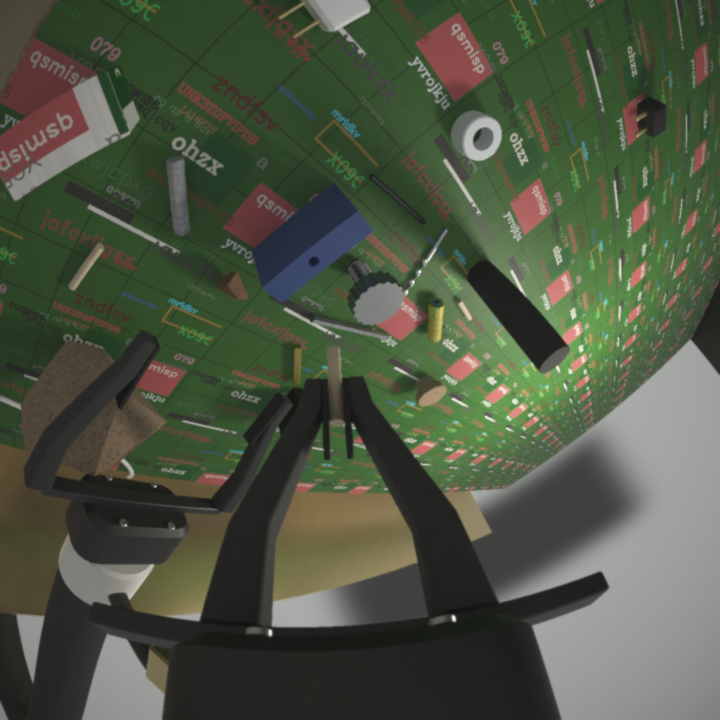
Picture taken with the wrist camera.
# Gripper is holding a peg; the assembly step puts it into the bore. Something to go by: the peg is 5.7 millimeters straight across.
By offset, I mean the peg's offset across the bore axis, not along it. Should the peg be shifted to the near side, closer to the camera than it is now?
No
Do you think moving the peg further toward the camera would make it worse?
Yes
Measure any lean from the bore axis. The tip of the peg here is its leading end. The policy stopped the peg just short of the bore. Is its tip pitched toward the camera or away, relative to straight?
Its tip is pitched away from the camera.
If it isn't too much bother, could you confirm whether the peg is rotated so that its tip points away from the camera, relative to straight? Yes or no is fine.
Yes
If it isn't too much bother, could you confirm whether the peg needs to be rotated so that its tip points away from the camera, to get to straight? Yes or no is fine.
No
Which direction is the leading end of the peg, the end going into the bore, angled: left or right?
right
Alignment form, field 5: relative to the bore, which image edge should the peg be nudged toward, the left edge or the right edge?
Right edge
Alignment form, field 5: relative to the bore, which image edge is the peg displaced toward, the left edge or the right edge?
Left edge
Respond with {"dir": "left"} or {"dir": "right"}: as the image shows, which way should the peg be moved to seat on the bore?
{"dir": "right"}
